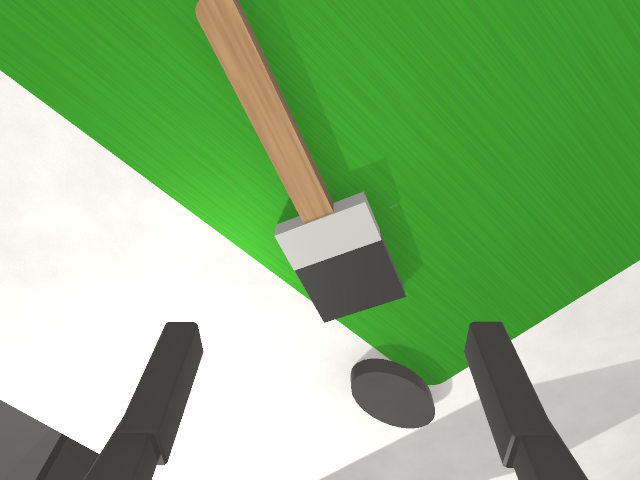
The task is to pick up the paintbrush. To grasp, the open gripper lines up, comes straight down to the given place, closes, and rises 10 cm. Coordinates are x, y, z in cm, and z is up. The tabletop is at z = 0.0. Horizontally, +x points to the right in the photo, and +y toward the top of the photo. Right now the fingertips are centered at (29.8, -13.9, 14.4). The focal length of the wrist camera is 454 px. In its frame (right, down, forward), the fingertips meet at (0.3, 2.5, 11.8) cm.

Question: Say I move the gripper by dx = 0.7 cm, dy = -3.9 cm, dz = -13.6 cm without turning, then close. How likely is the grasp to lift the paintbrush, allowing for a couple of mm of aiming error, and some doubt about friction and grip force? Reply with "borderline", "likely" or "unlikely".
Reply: borderline

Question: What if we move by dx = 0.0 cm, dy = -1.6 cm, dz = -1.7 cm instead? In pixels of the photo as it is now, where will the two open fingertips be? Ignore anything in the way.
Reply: (221, 336) and (443, 336)

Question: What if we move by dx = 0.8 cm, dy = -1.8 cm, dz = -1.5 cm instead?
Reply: (247, 346) and (470, 346)

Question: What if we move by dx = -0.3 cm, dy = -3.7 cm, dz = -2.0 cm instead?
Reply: (222, 374) and (424, 375)

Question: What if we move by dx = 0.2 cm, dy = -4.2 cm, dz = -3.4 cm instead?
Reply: (243, 358) and (428, 358)
